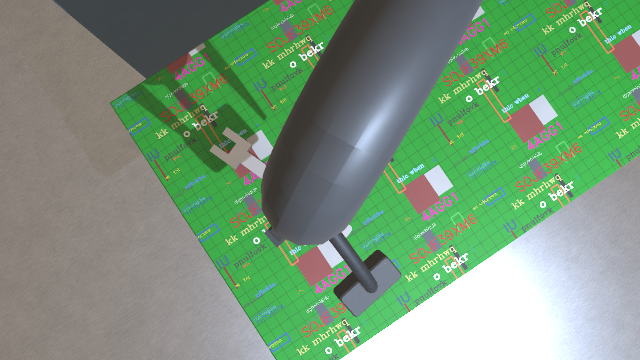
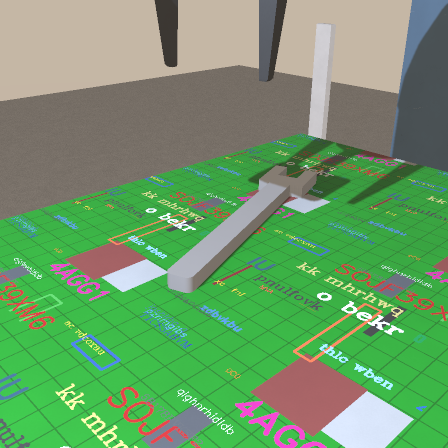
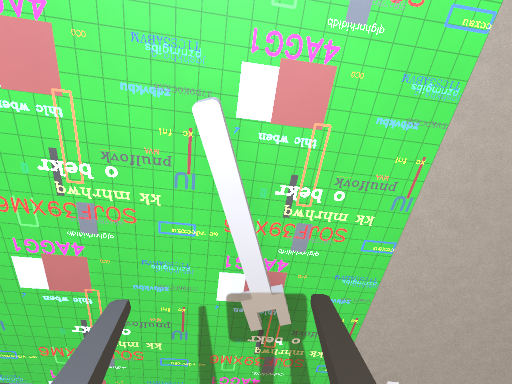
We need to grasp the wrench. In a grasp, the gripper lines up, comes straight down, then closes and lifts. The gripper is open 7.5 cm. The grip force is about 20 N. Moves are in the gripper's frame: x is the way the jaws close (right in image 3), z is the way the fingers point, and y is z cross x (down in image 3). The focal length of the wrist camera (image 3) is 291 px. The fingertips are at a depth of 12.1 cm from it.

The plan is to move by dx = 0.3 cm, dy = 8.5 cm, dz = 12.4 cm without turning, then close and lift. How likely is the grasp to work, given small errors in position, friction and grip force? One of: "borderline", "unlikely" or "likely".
borderline

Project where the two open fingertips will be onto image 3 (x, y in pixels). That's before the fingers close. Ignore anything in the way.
(196, 263) and (277, 261)

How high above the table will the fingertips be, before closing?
1.0 cm

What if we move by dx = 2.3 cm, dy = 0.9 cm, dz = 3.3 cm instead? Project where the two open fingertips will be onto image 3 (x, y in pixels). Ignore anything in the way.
(198, 264) and (337, 261)
